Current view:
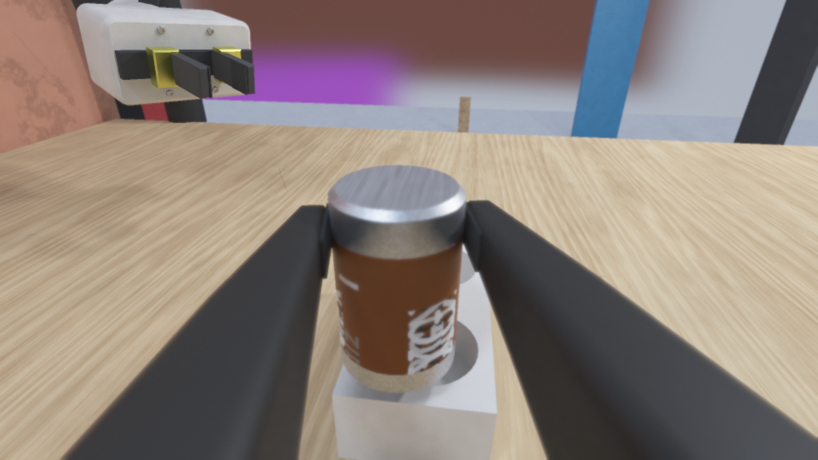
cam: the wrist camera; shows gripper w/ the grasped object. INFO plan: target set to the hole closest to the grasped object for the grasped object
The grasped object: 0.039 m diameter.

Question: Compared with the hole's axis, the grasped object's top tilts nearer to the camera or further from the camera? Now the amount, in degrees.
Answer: 0.0 degrees
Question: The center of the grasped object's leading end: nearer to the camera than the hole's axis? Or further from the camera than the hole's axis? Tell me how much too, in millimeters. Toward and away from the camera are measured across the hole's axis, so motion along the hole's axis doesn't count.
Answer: 12 mm nearer
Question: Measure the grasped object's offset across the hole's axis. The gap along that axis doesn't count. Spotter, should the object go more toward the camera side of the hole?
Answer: No
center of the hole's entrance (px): [425, 345]
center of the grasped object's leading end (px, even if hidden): [398, 352]
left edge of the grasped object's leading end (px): [348, 351]
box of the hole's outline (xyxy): [372, 311, 478, 386]
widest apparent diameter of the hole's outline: 106 px
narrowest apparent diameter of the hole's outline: 74 px
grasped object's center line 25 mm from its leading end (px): [397, 294]
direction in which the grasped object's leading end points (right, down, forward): [-0.01, 0.89, 0.46]
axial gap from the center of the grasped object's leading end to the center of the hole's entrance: 8 mm
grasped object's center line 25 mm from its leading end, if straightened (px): [397, 294]
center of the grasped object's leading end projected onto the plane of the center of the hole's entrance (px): [398, 368]
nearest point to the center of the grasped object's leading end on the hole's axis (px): [425, 329]
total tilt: 0.0 degrees
